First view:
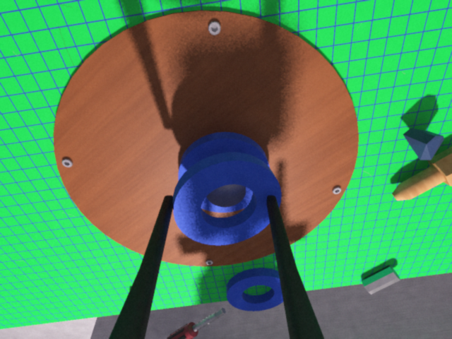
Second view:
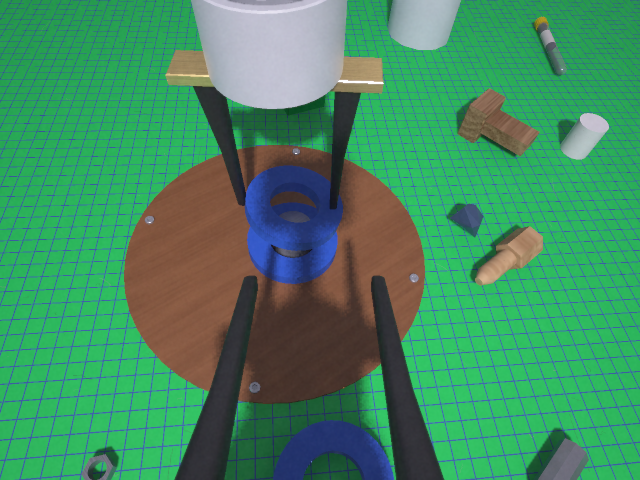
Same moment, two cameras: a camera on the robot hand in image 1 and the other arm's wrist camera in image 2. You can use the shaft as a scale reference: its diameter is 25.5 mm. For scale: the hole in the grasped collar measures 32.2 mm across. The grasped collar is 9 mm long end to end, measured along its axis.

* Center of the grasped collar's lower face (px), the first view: (226,197)
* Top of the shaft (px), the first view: (225,192)
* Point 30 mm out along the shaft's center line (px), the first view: (228,227)
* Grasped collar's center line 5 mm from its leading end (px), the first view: (227,202)
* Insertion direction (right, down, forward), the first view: [-0.05, -0.57, 0.82]
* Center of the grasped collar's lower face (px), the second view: (293,210)
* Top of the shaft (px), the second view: (293,226)
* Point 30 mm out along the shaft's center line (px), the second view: (293,197)
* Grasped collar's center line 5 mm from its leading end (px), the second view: (294,205)
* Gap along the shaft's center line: 10.6 mm
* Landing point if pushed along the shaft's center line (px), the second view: (293,220)
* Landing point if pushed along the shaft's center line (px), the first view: (225,186)
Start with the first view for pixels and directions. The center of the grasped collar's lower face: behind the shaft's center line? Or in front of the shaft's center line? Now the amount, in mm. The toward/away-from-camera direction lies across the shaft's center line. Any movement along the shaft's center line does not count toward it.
5.0 mm in front
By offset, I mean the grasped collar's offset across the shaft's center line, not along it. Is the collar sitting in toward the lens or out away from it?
in
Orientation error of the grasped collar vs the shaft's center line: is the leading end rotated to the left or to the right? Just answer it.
Left
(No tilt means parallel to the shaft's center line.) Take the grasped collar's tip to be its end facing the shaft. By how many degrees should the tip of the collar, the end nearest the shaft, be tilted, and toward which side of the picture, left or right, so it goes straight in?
8° to the right
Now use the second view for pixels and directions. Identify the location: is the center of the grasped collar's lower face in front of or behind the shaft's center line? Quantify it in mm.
5.0 mm behind
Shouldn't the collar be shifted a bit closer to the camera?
Yes
